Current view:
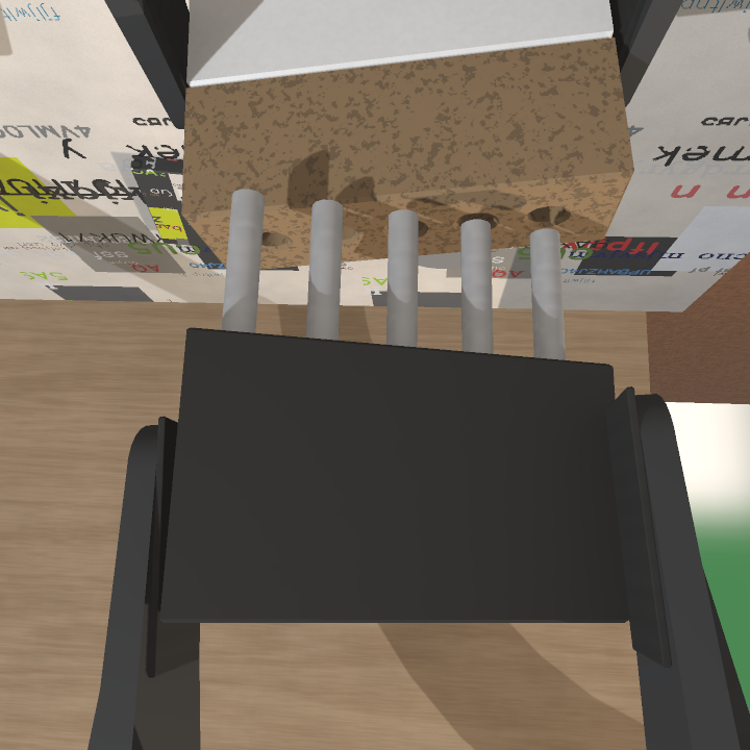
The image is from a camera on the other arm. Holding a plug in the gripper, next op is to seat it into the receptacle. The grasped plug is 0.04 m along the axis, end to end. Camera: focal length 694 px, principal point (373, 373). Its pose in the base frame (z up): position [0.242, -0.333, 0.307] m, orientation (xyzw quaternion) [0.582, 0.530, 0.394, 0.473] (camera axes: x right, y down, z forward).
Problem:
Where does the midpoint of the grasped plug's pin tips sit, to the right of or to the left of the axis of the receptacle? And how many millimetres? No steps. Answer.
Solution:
left, 0.2 mm

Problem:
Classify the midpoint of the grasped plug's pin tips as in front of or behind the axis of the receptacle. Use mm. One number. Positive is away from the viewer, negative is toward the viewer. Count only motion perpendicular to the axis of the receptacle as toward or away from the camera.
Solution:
-7.4

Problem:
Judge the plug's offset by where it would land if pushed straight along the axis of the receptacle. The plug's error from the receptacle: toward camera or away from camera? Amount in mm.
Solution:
Toward camera, 7.4 mm.

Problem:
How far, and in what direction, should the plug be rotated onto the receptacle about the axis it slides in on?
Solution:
20 degrees counterclockwise

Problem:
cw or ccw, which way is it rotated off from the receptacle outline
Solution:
cw

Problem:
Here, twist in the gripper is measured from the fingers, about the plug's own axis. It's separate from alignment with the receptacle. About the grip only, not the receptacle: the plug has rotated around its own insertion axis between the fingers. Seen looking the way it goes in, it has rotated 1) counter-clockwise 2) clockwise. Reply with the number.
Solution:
2

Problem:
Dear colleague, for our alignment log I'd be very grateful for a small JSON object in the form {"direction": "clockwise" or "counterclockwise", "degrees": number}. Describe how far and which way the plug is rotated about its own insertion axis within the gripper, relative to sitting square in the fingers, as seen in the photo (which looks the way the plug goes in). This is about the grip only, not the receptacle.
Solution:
{"direction": "clockwise", "degrees": 20}

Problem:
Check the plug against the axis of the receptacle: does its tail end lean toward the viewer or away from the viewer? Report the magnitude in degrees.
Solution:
0°

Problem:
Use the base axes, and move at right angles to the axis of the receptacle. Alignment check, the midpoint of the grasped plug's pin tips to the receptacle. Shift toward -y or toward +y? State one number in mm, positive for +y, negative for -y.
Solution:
-0.2

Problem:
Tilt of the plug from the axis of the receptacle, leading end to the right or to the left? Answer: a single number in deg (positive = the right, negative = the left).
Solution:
+3

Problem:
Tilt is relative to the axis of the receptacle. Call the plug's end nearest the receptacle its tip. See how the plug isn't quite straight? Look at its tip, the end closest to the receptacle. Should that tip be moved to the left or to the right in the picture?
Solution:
Left

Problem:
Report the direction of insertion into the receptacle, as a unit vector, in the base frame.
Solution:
[0.00, -0.08, -1.00]

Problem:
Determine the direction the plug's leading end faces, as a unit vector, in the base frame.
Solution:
[0.00, -0.02, -1.00]

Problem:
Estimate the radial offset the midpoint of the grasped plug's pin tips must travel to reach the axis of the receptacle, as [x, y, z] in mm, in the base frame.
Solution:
[7.4, -0.2, 0.0]
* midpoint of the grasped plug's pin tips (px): (403, 216)
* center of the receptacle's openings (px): (405, 230)
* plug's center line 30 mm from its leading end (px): (399, 508)
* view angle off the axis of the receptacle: 64°
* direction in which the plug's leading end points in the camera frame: [0.02, -0.97, 0.24]
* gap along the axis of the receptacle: 2.1 mm
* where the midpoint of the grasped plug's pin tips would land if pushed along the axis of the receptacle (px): (402, 198)
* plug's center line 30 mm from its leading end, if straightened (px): (418, 508)
